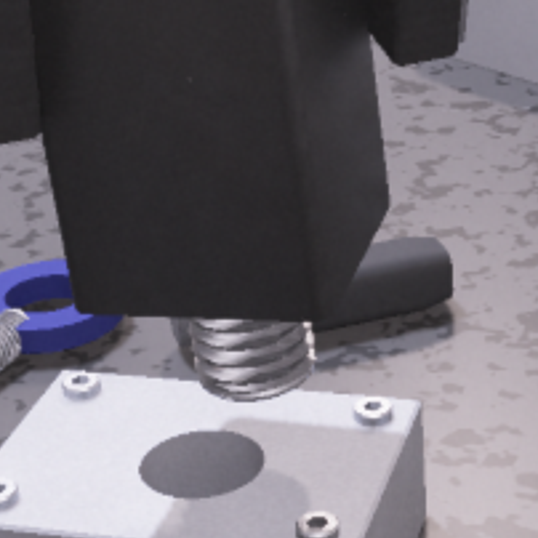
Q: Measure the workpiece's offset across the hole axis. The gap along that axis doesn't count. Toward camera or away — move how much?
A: 4 mm toward the camera.
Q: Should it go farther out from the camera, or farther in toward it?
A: Farther in toward the camera, 4 mm.
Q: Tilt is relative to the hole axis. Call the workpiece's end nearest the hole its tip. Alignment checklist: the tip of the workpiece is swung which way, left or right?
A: right
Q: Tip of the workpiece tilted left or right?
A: Right
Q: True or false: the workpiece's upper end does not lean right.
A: true
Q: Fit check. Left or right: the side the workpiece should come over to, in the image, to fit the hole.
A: Left
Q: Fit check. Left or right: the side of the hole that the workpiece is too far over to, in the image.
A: Right
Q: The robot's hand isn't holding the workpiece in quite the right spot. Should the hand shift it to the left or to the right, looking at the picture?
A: It should shift it to the left.
